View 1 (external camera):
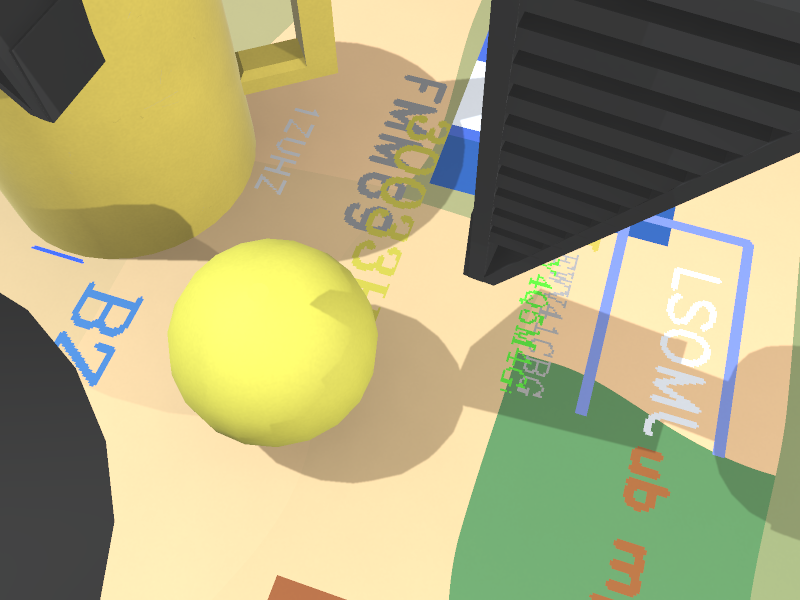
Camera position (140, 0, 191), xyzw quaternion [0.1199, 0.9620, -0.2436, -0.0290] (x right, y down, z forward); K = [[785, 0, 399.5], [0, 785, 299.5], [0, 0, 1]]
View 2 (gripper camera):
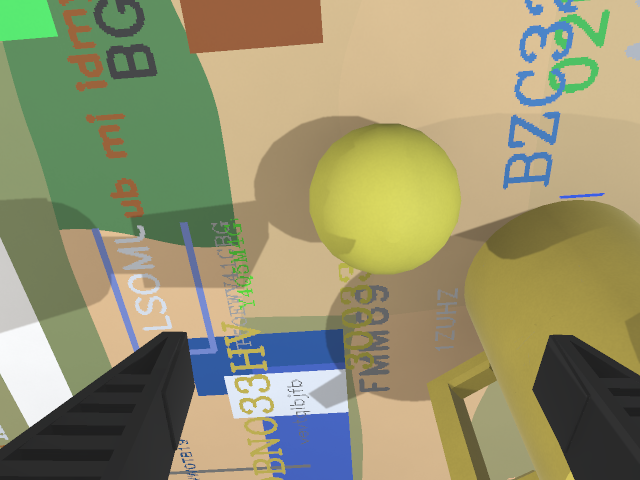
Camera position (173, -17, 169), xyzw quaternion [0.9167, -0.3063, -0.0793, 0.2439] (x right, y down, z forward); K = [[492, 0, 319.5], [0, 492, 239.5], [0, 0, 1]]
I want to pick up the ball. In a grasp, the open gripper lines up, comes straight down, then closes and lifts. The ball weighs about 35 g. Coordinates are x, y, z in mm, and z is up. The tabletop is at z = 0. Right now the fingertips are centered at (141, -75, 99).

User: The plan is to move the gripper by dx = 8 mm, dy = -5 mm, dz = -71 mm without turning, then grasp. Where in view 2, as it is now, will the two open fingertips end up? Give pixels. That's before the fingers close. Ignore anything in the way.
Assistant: (271, 197) and (481, 200)

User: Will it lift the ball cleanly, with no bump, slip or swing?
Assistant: Yes.
